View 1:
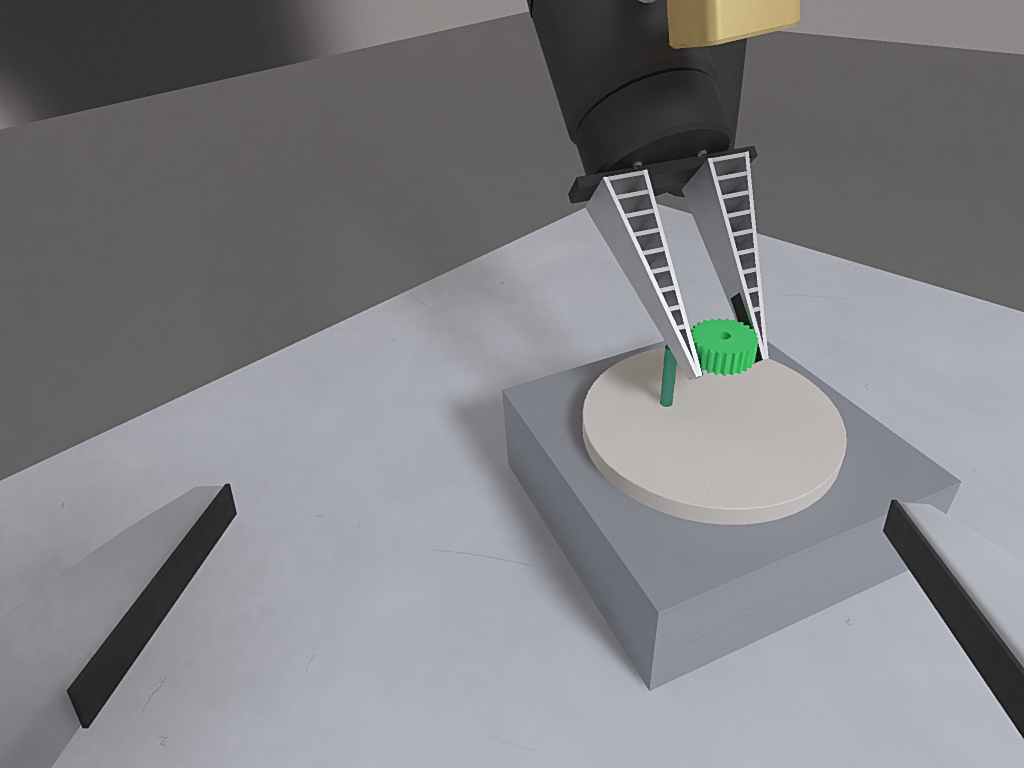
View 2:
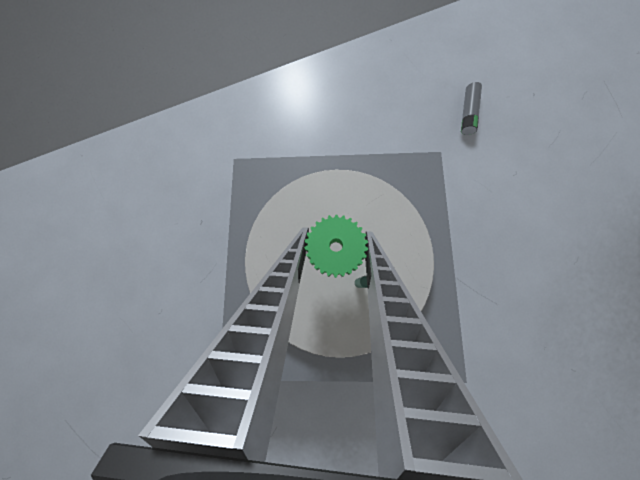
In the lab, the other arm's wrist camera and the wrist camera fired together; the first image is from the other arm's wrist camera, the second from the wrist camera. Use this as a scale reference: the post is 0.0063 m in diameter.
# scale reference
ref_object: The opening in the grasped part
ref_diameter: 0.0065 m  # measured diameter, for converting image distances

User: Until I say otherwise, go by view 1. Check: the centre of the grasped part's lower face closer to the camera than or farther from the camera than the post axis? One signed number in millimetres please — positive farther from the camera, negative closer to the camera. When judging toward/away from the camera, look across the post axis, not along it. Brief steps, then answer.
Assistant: Leading end at (720,356), post at (671,347)
Gap along the axis ≈ 0.2 mm
Pushed straight on, it lands at (720,356)
Its miss has a component of 4.7 px closer to the camera
Scale that way ≈ 1.18 px/mm
Offset = 4.7 / 1.18 = 4.0 mm
So: -4.0
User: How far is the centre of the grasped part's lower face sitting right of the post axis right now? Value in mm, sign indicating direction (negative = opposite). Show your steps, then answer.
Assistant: Leading end at (720,356), post at (671,347)
Gap along the axis ≈ 0.2 mm
Pushed straight on, it lands at (720,356)
Its miss has a component of 49.3 px right
Scale that way ≈ 2.18 px/mm
Offset = 49.3 / 2.18 = 22.6 mm
So: 22.6
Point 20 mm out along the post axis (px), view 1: (675,311)
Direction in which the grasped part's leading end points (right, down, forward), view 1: [0.06, 0.80, 0.60]
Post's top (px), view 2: (366,281)
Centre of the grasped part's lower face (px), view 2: (335,248)
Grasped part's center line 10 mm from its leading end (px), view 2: (336,245)
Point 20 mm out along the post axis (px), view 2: (372,280)
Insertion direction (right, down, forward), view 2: [0.05, 0.19, 0.98]
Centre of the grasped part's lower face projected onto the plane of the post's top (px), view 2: (335,248)
